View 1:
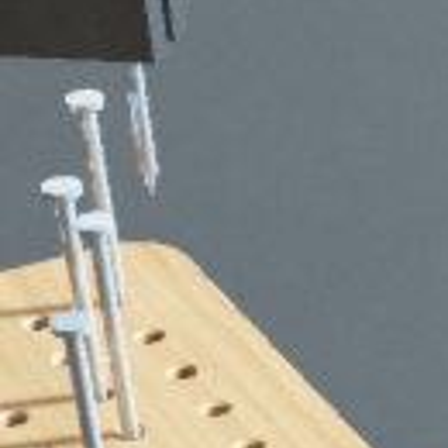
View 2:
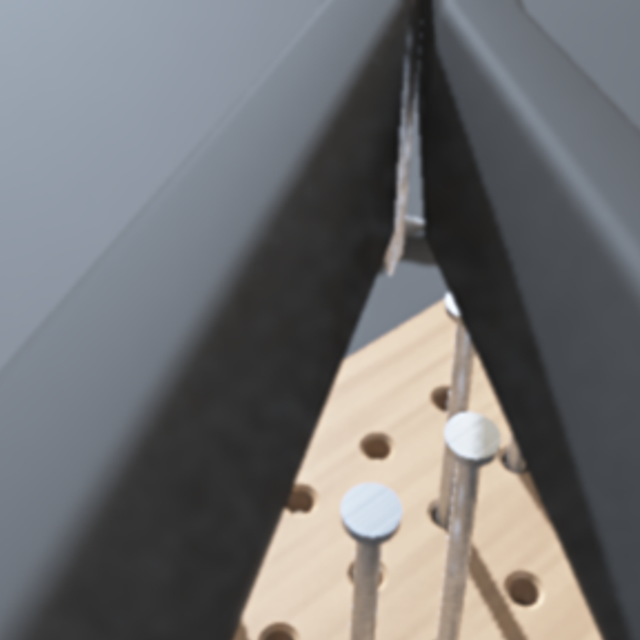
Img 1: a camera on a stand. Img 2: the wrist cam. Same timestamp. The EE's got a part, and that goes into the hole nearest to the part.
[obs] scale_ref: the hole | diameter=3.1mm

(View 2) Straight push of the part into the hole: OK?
Yes. It's lined up and straight, so guide it straight in.
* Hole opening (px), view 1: [182, 371]
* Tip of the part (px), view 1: [151, 193]
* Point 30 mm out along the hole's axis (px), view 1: [147, 152]
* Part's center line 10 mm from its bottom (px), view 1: [139, 117]
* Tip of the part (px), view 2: [390, 274]
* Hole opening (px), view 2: [377, 446]
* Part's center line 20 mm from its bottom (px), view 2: [403, 104]
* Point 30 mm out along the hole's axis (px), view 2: [393, 229]
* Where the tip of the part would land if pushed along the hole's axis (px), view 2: [377, 448]
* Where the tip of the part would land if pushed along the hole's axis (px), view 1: [180, 371]
